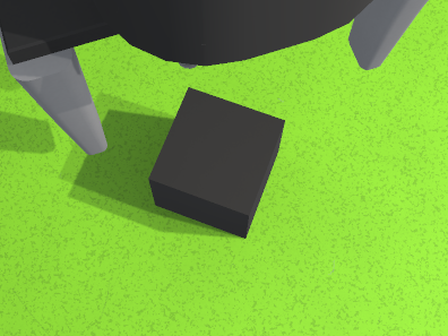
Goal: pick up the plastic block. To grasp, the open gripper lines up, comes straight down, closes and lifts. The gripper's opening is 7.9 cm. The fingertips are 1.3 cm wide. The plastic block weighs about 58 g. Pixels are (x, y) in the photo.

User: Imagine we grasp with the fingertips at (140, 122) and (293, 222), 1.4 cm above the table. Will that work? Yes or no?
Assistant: Yes
